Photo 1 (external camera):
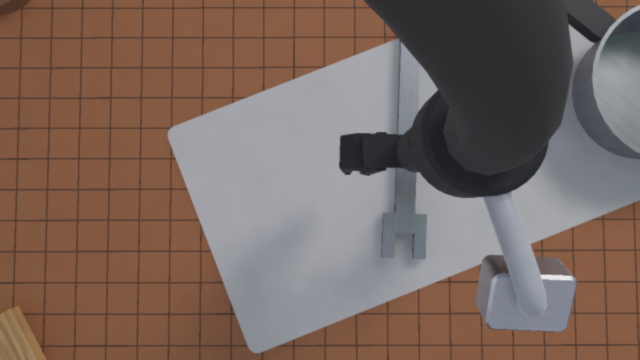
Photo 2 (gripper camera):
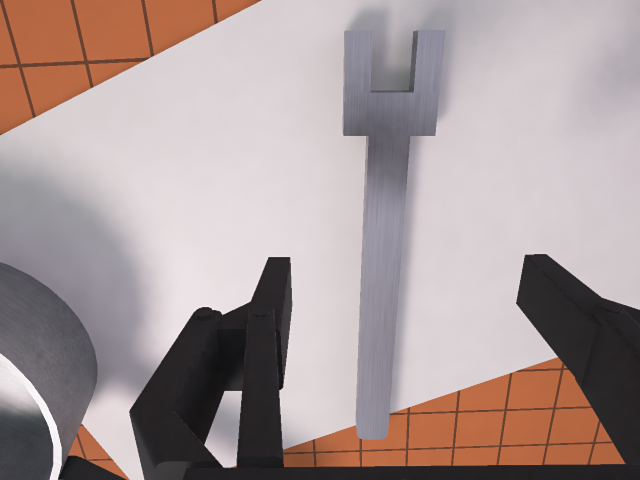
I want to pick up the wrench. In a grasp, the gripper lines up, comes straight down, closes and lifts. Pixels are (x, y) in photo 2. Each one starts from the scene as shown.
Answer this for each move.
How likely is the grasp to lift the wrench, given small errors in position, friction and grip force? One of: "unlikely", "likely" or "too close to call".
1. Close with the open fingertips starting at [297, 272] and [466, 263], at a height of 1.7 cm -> unlikely
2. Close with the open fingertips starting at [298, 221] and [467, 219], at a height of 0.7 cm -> likely
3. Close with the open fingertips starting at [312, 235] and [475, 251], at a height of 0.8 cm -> likely
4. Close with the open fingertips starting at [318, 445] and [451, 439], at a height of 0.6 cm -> unlikely
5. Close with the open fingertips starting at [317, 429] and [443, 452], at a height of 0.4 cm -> unlikely
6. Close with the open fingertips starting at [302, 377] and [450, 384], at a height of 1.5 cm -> unlikely
